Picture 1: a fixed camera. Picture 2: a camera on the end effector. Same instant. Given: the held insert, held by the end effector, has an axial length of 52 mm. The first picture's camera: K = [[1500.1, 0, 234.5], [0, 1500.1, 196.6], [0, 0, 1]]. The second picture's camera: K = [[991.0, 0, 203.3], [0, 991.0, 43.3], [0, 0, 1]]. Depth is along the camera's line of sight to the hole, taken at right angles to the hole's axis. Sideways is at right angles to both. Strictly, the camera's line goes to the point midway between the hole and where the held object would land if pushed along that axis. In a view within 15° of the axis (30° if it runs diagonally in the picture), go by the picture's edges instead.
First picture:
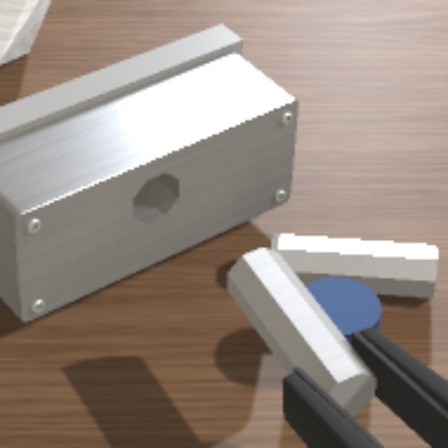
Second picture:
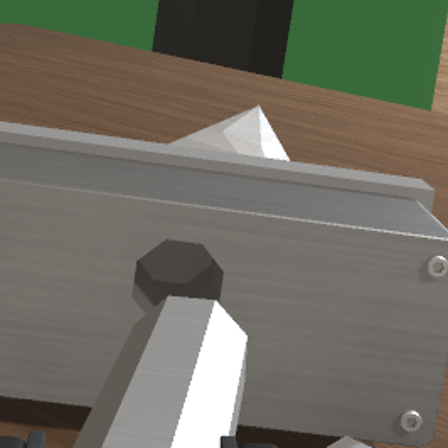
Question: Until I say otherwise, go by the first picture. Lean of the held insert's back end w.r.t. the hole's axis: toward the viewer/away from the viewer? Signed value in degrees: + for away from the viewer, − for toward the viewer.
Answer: -4
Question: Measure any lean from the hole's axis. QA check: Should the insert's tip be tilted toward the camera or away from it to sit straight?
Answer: The tip should be tilted 4° toward the camera.
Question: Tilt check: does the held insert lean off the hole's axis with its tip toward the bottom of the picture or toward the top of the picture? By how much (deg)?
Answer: up, 9 degrees
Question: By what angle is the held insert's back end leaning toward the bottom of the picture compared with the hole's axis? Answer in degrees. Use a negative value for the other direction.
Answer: 9
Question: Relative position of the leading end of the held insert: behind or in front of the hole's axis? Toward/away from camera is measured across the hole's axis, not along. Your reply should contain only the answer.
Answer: in front
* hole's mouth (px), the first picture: [156, 198]
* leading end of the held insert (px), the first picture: [253, 271]
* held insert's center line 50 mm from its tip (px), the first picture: [345, 394]
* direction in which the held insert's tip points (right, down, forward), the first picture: [-0.47, -0.60, 0.65]
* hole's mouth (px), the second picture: [177, 284]
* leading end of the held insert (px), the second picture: [188, 353]
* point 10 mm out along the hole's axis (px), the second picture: [179, 302]
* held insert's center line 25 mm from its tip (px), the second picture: [161, 438]
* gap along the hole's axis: 47.8 mm
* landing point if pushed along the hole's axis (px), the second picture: [180, 252]
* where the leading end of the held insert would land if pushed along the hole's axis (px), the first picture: [155, 182]
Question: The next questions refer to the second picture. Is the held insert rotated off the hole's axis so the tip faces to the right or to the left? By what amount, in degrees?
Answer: right, 9 degrees
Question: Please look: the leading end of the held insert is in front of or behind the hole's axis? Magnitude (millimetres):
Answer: in front, 6.2 mm
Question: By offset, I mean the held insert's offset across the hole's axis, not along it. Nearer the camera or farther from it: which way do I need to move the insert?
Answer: Farther from it.
